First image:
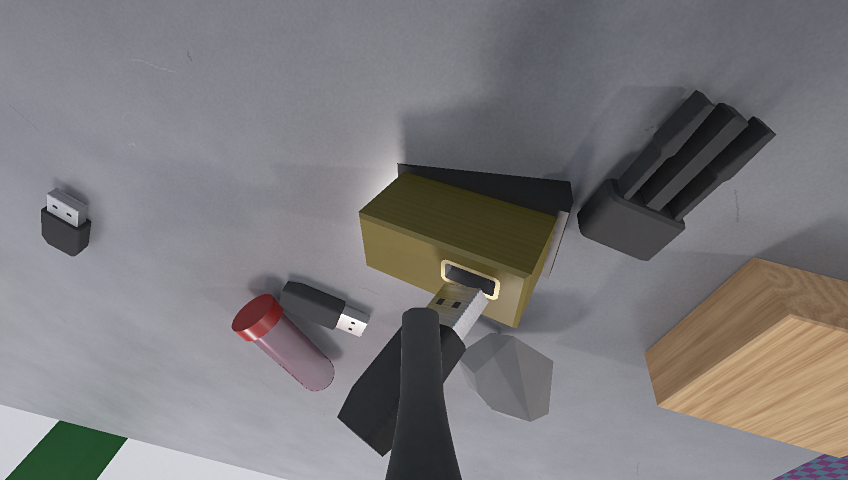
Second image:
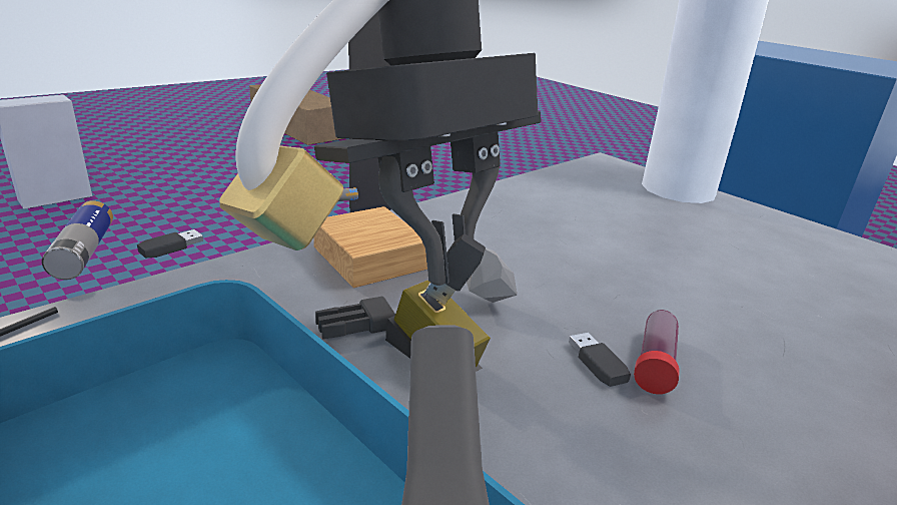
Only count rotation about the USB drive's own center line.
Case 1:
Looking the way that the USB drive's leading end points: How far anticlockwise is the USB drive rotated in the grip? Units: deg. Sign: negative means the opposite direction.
31
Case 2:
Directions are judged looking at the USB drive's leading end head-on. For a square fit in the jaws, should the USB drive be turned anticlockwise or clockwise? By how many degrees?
31° anticlockwise
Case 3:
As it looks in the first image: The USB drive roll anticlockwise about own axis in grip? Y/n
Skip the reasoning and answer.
yes
